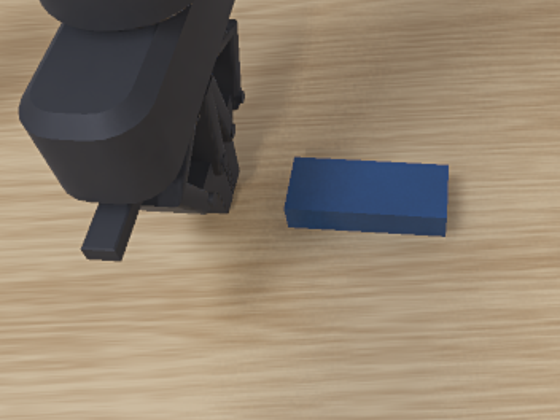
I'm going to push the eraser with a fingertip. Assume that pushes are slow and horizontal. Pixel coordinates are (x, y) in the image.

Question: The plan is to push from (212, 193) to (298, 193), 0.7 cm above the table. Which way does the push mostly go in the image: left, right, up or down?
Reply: right

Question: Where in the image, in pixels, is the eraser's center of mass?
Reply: (368, 196)

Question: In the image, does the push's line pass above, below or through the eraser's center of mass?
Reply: Through it

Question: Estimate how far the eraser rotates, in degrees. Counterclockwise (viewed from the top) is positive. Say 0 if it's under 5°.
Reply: 0
